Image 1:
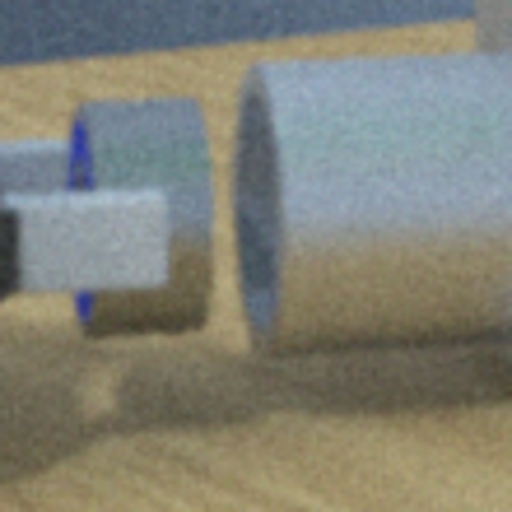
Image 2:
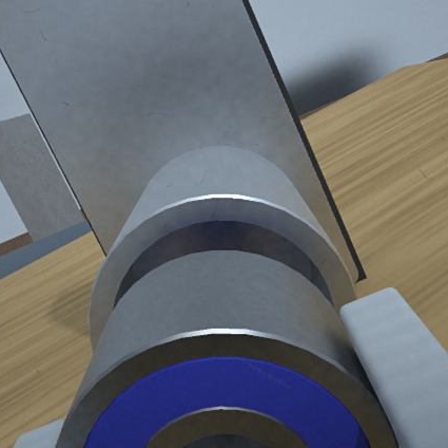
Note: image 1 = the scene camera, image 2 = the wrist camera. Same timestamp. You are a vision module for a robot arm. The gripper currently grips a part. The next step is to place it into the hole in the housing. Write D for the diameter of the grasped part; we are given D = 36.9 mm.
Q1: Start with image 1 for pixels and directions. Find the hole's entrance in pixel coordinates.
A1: [255, 209]

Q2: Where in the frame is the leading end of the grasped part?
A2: [195, 214]

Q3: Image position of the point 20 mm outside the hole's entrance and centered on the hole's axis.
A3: [131, 216]

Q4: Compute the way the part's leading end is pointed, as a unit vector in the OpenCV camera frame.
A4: [0.97, 0.00, 0.26]

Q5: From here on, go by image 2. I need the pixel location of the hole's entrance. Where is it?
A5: [223, 327]

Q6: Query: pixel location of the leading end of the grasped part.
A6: [223, 369]

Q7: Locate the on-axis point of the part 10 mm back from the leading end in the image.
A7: [225, 426]

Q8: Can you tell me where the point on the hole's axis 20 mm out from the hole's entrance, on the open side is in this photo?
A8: [226, 426]

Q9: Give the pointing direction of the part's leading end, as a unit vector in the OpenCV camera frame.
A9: [0.02, -0.15, 0.99]

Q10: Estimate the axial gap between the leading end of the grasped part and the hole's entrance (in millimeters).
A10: 9.7 mm

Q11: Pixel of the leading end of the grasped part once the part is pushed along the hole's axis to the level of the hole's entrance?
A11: [222, 329]

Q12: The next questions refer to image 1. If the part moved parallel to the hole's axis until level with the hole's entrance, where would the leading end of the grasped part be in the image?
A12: [255, 211]

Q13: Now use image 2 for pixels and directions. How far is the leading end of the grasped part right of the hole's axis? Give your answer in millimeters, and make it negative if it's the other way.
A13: -0.1

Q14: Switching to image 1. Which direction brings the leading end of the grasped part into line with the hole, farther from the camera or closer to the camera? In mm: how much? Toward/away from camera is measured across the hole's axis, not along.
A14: closer, 0.3 mm
